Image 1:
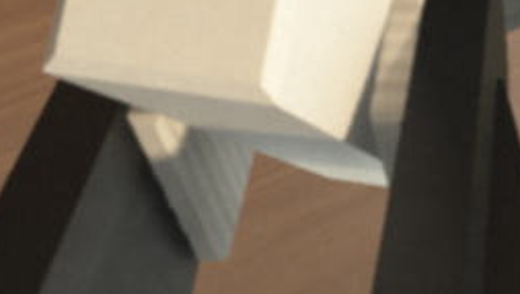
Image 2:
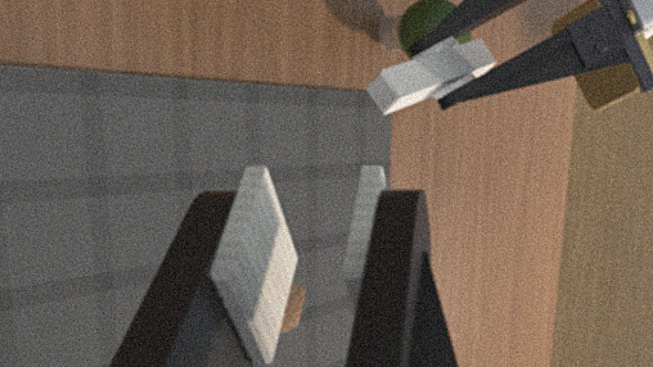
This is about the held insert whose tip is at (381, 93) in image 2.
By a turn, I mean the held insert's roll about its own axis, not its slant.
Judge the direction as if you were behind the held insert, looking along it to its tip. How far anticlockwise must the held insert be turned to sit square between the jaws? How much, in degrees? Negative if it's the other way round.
9
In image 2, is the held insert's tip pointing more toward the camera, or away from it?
Toward
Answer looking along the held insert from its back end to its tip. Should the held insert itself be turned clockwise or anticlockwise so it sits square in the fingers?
Anticlockwise
